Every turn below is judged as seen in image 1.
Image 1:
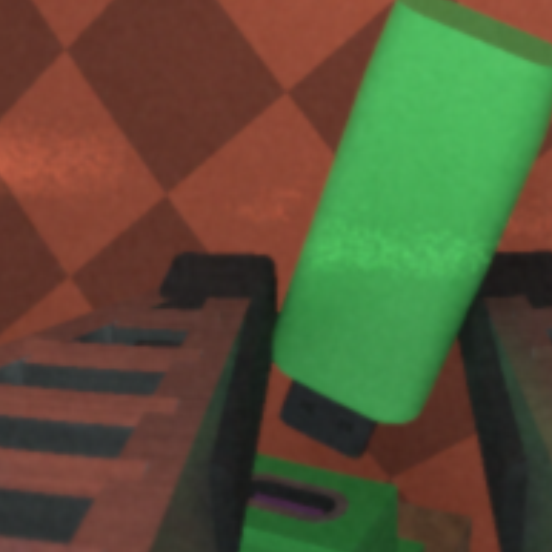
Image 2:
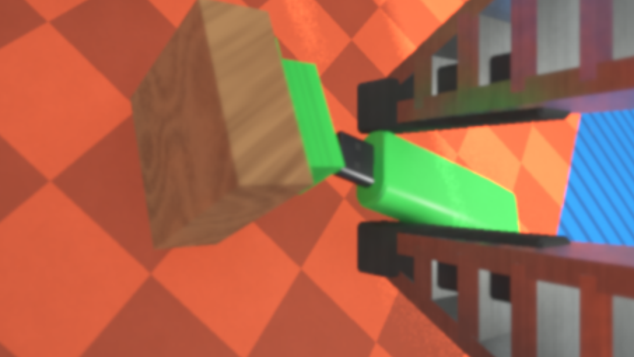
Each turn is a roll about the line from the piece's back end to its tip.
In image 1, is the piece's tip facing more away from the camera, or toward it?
away

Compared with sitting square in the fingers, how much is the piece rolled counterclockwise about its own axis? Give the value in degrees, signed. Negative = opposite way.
-22
